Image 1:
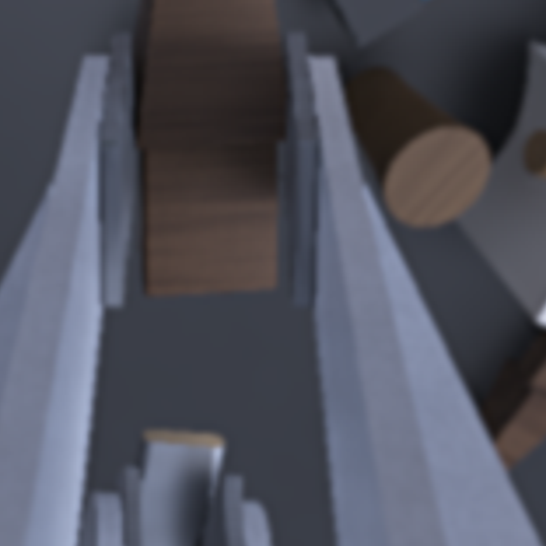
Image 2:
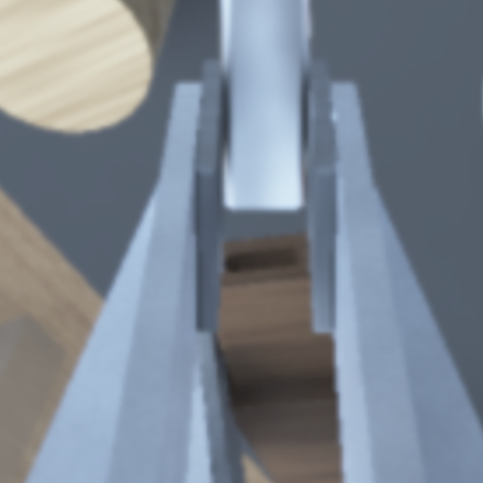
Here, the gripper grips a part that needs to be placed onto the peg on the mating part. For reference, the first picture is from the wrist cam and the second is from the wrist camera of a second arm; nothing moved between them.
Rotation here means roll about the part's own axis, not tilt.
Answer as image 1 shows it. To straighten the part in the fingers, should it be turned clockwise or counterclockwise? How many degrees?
7 degrees clockwise

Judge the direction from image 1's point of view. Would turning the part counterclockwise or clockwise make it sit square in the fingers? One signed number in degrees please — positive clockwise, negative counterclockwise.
7
